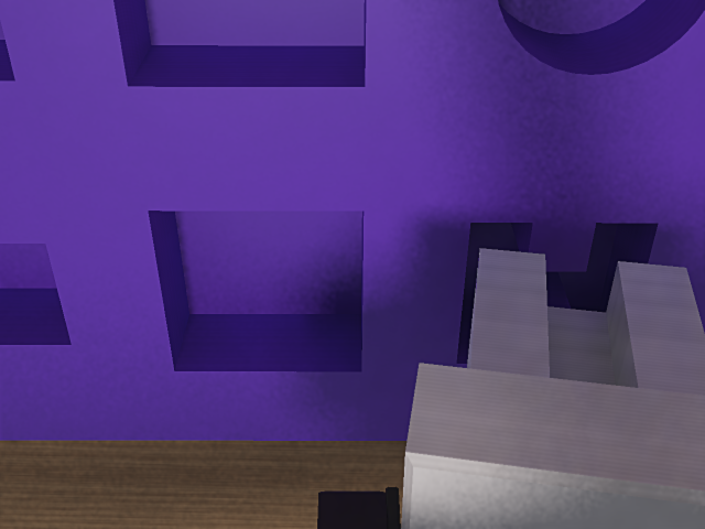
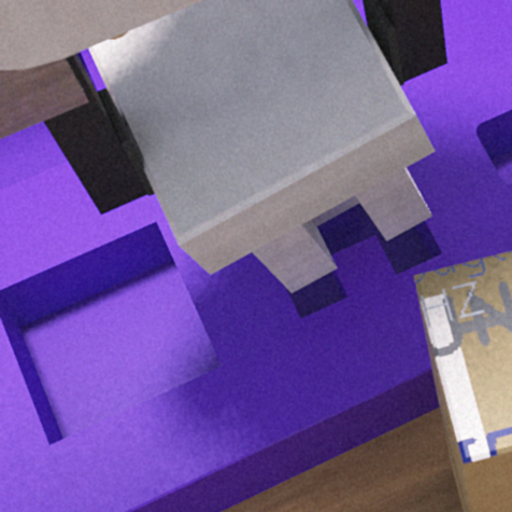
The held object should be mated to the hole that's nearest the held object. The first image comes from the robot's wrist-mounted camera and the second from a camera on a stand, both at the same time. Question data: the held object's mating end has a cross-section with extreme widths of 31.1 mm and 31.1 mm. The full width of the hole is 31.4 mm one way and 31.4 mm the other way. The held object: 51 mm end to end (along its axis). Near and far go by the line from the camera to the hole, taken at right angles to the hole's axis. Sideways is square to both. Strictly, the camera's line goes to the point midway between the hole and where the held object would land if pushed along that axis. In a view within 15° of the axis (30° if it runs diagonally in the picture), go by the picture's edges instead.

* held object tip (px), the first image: [565, 330]
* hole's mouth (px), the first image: [551, 297]
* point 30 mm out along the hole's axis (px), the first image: [591, 420]
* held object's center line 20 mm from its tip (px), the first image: [571, 416]
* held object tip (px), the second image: [331, 193]
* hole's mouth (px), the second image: [340, 223]
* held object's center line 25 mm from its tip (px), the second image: [292, 140]
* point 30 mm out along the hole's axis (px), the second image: [320, 151]
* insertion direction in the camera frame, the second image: [0.02, 0.40, 0.91]
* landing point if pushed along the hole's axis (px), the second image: [338, 218]
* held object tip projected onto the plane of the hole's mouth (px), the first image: [552, 291]
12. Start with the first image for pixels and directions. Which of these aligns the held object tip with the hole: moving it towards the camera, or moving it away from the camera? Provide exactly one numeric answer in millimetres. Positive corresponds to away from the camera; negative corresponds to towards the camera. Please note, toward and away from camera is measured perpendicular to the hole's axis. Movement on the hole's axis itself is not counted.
1
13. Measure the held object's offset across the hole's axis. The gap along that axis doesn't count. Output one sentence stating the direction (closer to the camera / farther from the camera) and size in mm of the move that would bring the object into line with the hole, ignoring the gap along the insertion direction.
Move it 1 mm farther from the camera.
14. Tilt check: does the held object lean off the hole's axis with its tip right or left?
right
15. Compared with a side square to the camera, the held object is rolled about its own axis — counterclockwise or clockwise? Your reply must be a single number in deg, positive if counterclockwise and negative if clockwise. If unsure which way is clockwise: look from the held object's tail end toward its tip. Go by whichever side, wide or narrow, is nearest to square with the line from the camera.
-11.1
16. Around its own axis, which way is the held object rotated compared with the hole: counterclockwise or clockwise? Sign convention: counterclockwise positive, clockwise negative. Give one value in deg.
0.1
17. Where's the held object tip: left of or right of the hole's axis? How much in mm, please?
1 mm right
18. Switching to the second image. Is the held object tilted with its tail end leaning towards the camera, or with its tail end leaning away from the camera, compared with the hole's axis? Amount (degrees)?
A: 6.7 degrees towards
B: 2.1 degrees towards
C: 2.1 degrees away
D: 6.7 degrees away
B
